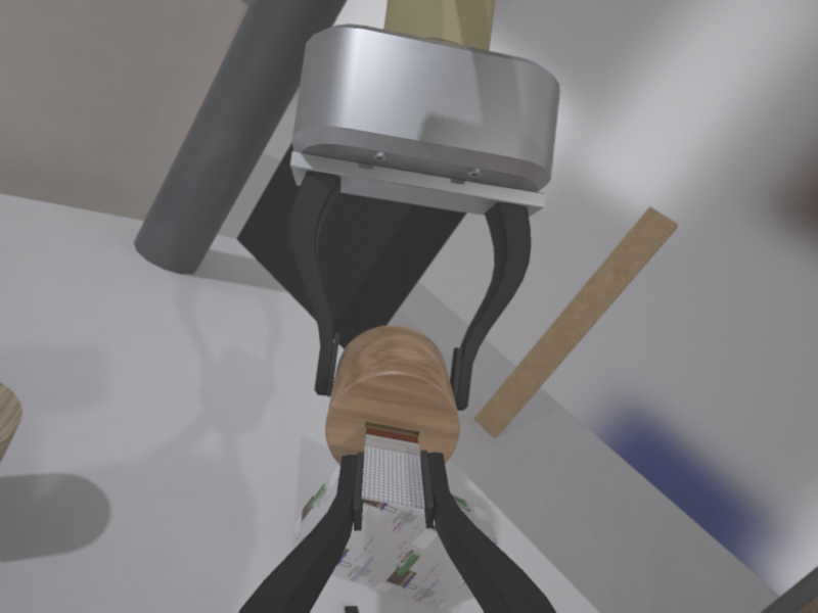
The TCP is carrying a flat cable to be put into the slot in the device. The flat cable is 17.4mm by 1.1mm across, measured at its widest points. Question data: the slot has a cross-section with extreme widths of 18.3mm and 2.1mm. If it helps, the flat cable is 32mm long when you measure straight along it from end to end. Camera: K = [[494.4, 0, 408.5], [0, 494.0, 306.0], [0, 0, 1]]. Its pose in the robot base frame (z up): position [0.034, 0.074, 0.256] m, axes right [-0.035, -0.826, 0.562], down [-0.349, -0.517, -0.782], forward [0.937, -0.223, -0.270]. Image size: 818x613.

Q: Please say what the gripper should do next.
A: It's lined up and straight, so slide it straight in.
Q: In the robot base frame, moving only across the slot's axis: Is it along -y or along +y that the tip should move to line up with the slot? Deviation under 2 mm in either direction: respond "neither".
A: neither
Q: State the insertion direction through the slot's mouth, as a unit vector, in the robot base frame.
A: [1.00, 0.00, -0.01]
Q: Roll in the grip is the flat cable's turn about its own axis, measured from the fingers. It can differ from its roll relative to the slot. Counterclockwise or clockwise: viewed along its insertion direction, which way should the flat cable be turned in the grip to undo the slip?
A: It should be turned counterclockwise in the grip.
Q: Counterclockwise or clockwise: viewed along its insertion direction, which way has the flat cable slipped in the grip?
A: It has slipped clockwise in the grip.
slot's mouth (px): (392, 430)
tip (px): (392, 433)
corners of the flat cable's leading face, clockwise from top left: (366, 427), (418, 436), (417, 439), (365, 430)
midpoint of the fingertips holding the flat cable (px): (392, 460)
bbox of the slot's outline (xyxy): [364, 422, 419, 437]
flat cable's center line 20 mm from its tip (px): (392, 473)
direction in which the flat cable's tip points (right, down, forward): [-0.04, -0.34, 0.94]
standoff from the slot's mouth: 2 mm
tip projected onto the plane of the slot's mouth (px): (392, 429)
